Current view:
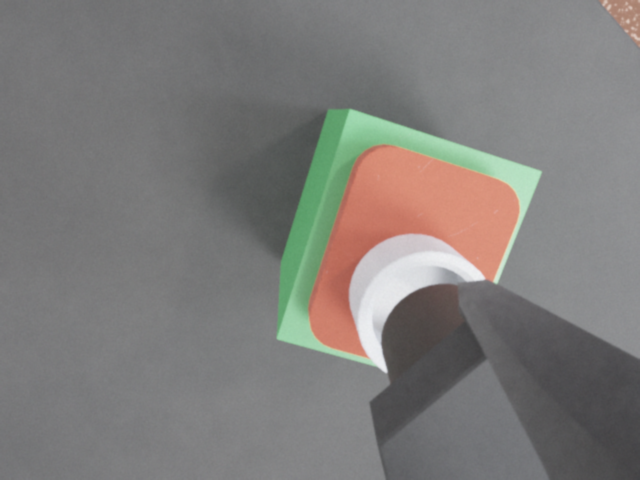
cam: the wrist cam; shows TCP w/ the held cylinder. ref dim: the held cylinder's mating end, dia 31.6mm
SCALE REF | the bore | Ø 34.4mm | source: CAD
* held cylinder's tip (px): (440, 340)
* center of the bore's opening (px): (427, 319)
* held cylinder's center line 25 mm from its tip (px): (465, 386)
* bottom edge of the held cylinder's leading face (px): (437, 394)
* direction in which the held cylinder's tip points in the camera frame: [0.00, -0.24, 0.97]
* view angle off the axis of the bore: 25°
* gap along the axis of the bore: 28.0 mm
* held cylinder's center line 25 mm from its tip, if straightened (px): (470, 385)

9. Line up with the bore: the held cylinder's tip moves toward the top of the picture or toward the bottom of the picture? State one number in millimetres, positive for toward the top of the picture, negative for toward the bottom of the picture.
-4.9

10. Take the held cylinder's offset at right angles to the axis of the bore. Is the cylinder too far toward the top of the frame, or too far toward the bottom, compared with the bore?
Too far toward the top

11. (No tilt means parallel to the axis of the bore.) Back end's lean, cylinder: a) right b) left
b

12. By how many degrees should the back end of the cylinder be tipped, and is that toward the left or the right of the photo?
2°, toward the right.

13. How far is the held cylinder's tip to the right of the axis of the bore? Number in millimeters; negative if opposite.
-3.4
